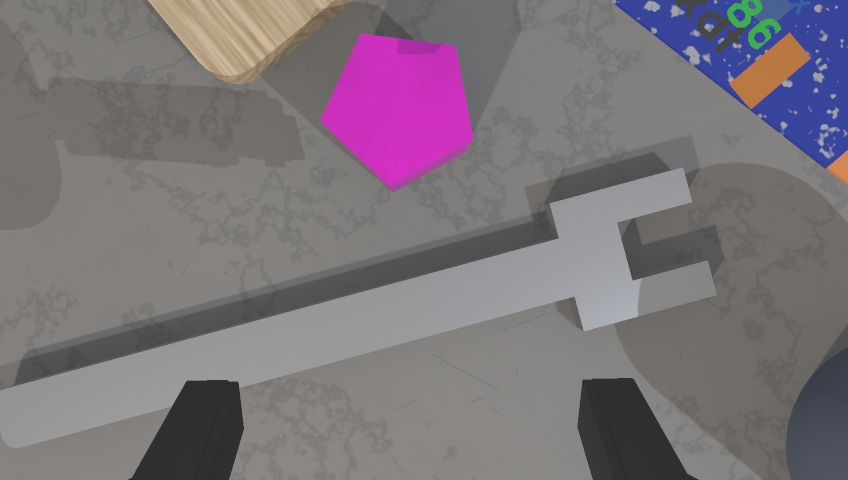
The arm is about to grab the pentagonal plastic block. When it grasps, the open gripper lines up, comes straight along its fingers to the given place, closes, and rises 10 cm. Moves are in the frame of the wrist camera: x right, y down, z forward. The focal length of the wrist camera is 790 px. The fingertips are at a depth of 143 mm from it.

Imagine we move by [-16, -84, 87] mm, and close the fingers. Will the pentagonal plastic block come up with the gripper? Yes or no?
Yes

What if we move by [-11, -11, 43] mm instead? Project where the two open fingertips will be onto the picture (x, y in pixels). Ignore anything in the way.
[236, 318] and [496, 318]

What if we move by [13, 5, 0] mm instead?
[313, 430] and [650, 428]

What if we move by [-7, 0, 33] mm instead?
[244, 374] and [519, 372]

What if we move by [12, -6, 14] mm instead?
[319, 361] and [627, 359]

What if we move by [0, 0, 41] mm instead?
[282, 367] and [545, 365]

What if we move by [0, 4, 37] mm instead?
[279, 388] and [547, 386]

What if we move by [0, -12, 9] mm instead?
[252, 334] and [570, 333]
